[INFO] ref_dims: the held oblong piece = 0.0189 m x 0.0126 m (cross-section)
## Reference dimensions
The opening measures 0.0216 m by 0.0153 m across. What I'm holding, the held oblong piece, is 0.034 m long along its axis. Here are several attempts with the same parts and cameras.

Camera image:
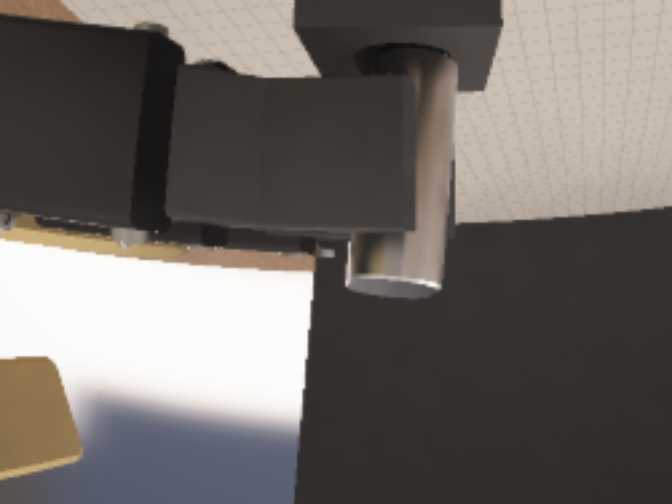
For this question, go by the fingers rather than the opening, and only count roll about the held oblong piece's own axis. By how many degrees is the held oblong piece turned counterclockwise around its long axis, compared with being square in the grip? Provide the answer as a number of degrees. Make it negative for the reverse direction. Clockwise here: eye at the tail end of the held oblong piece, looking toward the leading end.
-22
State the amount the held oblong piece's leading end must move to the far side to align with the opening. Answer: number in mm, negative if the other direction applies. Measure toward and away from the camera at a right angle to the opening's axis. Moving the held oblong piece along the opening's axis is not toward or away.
1
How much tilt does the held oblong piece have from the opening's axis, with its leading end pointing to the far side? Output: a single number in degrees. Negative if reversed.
11
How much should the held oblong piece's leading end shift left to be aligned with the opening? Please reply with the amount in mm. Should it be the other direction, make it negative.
2
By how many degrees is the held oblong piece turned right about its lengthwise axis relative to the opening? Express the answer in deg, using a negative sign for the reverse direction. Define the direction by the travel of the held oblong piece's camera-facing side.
10
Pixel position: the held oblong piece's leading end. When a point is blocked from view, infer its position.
(413, 74)
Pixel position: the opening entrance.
(402, 64)
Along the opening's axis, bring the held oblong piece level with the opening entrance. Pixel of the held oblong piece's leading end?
(414, 63)

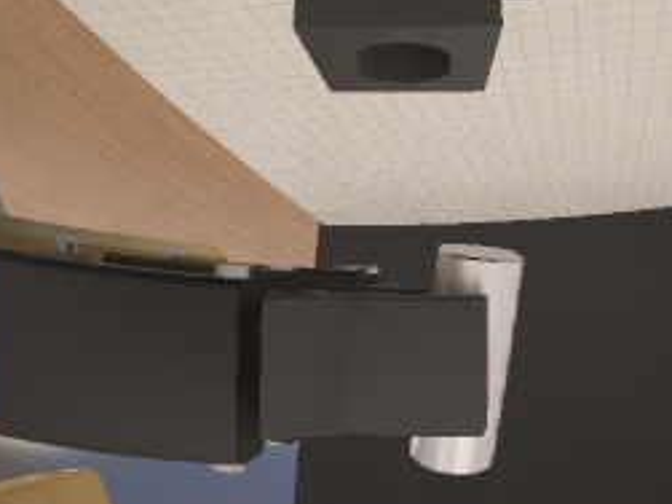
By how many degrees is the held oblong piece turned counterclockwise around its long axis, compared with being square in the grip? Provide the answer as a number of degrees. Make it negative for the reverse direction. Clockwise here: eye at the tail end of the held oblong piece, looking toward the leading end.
-11
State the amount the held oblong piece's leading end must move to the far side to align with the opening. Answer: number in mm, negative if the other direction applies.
-3
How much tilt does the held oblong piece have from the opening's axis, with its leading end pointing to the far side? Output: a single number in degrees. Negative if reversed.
-7
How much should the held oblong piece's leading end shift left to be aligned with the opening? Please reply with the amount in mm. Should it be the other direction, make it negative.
12
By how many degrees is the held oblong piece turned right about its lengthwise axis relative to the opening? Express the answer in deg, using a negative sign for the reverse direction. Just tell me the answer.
1
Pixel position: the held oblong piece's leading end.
(480, 251)
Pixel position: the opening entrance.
(402, 64)
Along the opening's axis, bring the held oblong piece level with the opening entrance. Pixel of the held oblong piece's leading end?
(477, 68)

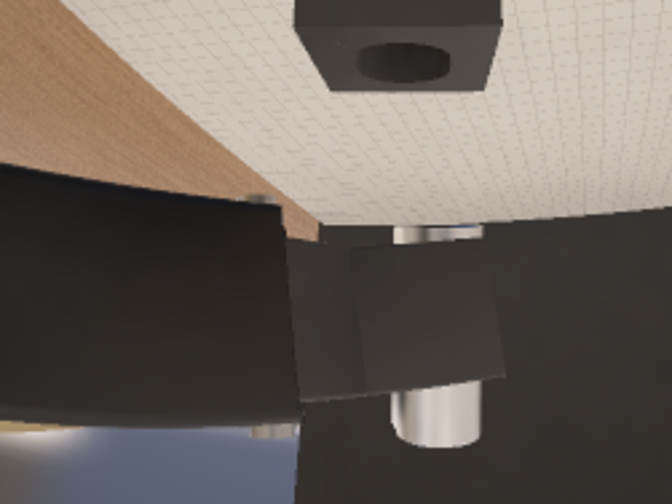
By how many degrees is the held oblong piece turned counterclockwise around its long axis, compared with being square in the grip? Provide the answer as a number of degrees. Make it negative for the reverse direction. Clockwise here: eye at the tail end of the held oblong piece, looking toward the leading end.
-1
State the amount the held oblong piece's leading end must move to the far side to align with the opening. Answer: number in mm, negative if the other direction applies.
-4
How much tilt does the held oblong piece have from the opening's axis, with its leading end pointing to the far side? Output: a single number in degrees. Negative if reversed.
-4
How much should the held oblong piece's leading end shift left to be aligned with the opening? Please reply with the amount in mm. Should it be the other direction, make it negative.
6
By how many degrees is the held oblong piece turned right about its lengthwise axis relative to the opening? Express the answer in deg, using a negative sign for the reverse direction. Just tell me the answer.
11
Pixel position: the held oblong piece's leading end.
(437, 224)
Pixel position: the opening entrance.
(402, 64)
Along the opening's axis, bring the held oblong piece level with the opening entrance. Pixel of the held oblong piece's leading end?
(436, 71)

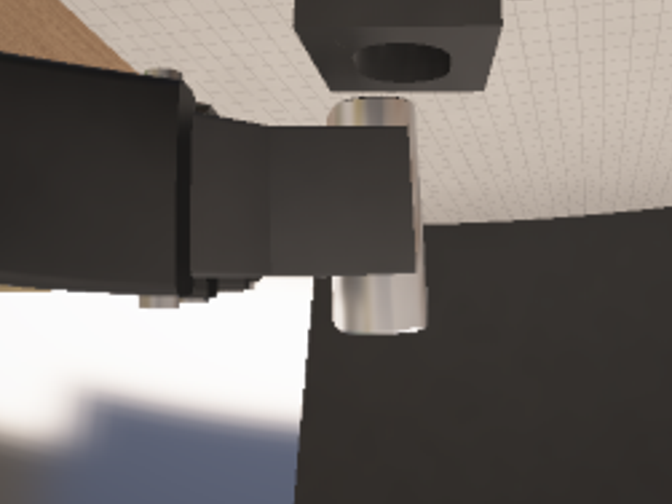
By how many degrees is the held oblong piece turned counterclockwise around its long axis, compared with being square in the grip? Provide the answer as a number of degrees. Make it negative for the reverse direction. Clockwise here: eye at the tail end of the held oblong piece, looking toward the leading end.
-9
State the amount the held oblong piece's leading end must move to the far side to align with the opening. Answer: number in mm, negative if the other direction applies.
0
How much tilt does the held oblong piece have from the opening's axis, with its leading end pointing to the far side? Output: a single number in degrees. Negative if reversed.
0
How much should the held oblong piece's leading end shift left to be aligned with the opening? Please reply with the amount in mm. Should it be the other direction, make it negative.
-5
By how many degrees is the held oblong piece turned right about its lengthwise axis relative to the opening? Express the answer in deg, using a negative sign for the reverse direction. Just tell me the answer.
16
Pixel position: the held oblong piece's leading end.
(369, 110)
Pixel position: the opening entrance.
(402, 64)
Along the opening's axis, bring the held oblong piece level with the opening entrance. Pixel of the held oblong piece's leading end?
(370, 64)

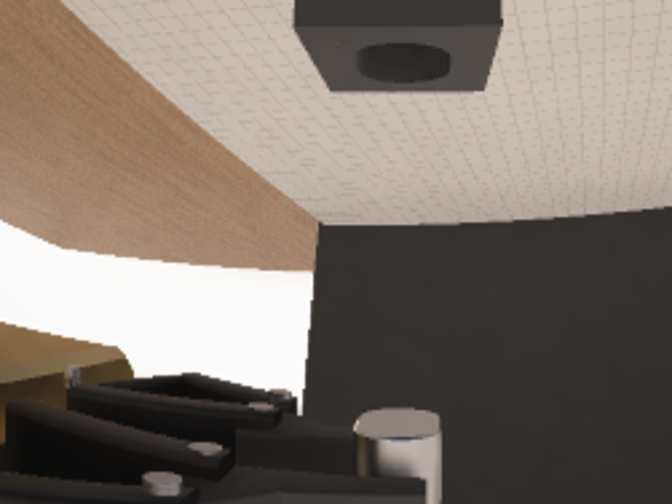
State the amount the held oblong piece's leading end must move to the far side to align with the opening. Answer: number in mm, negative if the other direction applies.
0
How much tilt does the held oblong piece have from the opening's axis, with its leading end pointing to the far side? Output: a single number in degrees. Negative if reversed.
0
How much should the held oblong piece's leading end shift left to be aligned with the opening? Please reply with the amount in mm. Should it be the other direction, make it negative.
0
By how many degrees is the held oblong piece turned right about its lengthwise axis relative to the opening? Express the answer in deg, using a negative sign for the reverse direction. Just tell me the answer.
0
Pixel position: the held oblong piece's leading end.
(398, 421)
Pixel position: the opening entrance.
(402, 64)
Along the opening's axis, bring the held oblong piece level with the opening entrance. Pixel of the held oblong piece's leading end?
(402, 64)

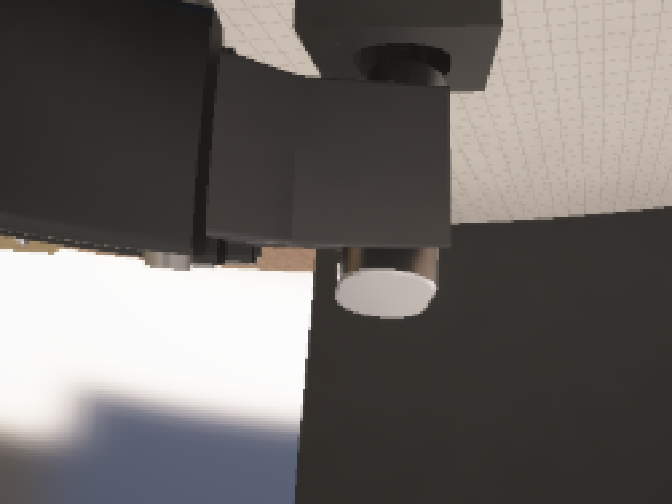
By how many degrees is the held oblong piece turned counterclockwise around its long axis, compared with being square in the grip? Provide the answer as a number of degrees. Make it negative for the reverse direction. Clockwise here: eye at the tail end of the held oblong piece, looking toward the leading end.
1
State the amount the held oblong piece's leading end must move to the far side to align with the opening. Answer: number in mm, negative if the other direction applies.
-1
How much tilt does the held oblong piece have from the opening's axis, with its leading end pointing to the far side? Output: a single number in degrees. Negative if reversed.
22
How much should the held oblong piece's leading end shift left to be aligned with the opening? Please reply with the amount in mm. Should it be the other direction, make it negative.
0
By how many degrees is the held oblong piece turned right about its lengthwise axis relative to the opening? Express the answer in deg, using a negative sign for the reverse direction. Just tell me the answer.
10
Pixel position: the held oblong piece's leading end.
(402, 95)
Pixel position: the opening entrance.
(402, 64)
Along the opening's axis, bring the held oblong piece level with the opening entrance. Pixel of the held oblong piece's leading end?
(402, 66)

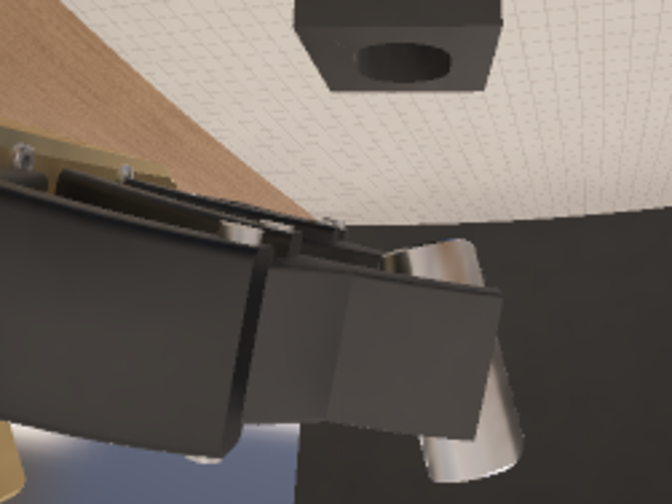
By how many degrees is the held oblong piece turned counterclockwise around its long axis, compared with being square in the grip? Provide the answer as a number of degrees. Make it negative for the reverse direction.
14
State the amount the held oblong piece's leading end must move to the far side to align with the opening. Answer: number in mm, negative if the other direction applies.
0
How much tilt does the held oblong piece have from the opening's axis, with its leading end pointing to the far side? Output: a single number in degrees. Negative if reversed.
7
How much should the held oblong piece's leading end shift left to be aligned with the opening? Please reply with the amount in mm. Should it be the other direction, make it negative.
4
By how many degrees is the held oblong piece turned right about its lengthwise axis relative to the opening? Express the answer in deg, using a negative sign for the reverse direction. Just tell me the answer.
-16
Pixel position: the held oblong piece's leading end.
(426, 250)
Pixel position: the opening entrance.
(402, 64)
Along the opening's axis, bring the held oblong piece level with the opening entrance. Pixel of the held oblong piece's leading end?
(427, 64)

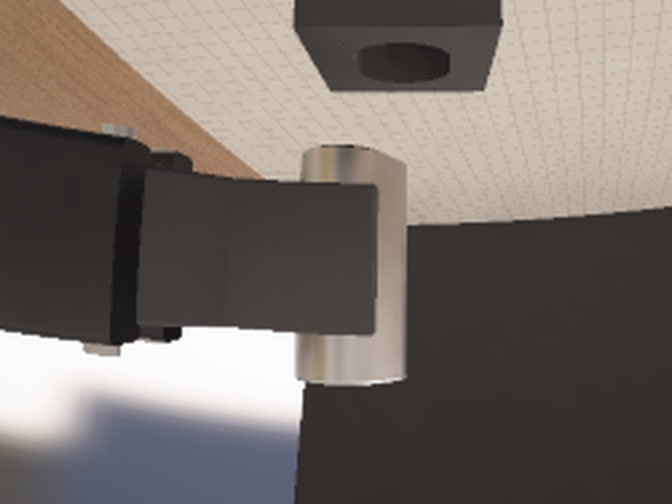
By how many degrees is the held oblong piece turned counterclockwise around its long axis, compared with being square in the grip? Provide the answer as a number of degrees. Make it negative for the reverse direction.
28
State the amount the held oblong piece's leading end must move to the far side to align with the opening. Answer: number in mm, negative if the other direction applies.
-1
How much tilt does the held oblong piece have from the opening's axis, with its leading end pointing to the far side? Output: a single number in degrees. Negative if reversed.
5
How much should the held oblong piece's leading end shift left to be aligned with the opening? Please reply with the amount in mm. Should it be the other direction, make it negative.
-7
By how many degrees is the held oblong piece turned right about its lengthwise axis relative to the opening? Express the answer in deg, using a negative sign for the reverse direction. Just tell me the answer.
-28
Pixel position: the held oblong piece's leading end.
(355, 159)
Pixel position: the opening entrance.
(402, 64)
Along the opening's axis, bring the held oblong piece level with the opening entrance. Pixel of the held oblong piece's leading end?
(358, 64)
